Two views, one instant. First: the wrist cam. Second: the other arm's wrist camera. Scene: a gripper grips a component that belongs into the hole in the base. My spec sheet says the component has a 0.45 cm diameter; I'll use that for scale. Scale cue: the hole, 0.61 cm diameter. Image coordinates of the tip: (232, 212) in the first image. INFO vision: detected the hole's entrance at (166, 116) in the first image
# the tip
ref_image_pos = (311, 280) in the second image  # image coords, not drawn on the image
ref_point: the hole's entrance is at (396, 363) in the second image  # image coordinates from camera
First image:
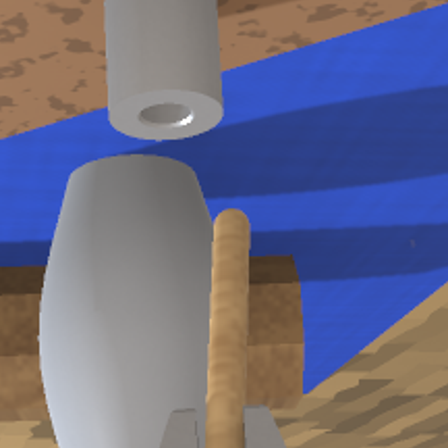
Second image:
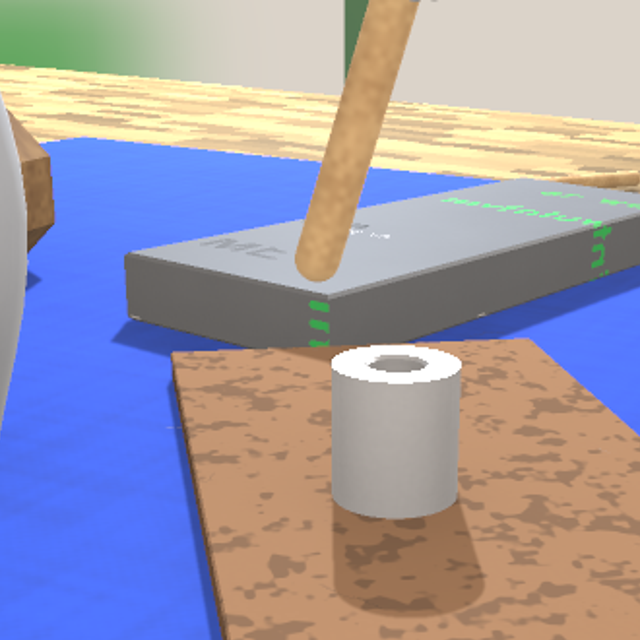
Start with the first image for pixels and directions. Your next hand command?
Swing the component's tail end 5° right and 16° to the far side, pivoting on its tip. Move the component 8 mm left and 7 mm to the near side. Then push it straight in.
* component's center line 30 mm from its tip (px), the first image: (225, 425)
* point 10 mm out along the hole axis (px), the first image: (169, 193)
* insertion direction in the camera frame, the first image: [-0.05, -0.98, 0.20]
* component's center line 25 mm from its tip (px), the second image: (384, 33)
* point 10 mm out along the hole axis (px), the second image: (397, 272)
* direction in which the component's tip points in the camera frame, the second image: [-0.33, 0.89, 0.31]
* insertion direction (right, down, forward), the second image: [-0.04, 0.93, 0.36]
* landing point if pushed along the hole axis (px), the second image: (312, 377)
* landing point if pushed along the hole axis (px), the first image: (227, 136)
